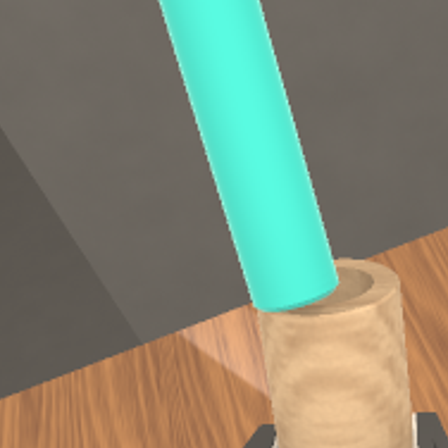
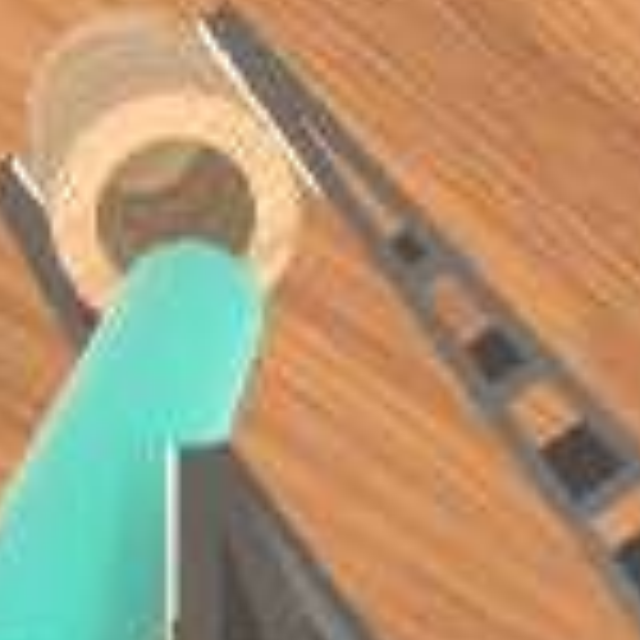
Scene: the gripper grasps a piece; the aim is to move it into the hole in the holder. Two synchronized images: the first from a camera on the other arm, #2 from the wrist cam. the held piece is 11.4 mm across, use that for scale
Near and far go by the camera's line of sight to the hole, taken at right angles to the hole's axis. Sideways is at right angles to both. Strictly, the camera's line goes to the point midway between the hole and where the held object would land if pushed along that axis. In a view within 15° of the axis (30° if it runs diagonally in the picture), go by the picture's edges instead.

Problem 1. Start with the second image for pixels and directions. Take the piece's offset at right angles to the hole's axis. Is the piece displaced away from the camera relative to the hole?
Yes
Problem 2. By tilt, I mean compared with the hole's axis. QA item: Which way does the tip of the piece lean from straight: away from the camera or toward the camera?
The tip leans 6° away from the camera.
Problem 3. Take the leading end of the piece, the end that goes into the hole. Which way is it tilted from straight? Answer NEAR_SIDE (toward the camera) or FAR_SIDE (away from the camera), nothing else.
FAR_SIDE
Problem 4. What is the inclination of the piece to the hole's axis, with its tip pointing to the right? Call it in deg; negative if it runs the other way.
12
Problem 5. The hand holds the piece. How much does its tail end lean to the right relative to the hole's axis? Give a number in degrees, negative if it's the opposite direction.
-12
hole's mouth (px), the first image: (327, 285)
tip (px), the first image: (298, 298)
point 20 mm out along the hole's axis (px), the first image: (309, 142)
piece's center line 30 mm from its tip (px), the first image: (229, 67)
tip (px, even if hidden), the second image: (191, 309)
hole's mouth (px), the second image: (176, 216)
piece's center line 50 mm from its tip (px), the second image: (95, 526)
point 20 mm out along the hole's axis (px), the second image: (206, 286)
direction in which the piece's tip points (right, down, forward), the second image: [0.14, -0.19, 0.97]
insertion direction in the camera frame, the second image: [-0.09, -0.21, 0.97]
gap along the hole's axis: 1.3 mm
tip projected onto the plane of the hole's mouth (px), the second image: (189, 304)
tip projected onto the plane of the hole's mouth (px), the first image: (299, 307)
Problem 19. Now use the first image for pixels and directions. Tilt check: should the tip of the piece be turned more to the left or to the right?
left
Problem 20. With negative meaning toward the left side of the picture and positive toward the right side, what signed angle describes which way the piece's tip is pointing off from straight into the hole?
+9°
